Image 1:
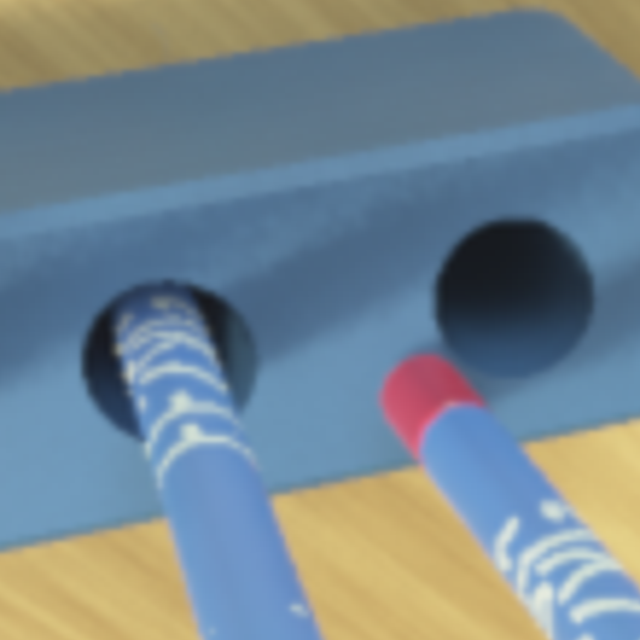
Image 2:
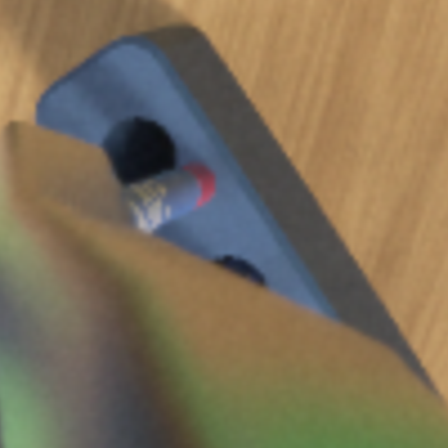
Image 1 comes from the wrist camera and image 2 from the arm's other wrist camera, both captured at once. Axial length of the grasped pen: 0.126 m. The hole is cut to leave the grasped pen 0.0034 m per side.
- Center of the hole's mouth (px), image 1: (514, 299)
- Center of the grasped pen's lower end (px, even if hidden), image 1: (419, 391)
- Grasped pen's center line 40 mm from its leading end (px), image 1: (576, 590)
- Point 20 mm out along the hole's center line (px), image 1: (574, 378)
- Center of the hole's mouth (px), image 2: (138, 157)
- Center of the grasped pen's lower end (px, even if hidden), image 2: (196, 183)
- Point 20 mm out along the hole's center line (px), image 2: (106, 177)
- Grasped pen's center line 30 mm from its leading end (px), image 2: (151, 203)
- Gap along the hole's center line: 0 mm
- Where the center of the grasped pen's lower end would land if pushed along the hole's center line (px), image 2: (197, 183)
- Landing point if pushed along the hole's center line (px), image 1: (418, 390)
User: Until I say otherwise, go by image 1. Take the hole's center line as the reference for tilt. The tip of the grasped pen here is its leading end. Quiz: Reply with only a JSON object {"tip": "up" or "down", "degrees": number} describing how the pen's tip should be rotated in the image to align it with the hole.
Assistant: {"tip": "down", "degrees": 2}
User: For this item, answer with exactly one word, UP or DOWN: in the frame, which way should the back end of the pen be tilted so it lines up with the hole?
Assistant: UP
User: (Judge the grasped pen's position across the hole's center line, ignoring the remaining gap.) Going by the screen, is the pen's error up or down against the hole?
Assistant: The error is down on the screen.
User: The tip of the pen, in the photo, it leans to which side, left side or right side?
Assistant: left
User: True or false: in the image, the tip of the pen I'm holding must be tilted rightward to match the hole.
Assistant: True
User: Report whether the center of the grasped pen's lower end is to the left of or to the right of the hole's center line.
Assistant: Left
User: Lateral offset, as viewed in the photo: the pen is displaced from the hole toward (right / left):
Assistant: Left
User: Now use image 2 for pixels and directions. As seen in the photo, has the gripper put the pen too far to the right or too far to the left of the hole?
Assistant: It has put it too far to the right.
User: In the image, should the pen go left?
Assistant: Yes
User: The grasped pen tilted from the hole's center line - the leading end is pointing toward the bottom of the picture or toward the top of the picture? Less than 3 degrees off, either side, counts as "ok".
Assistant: Down
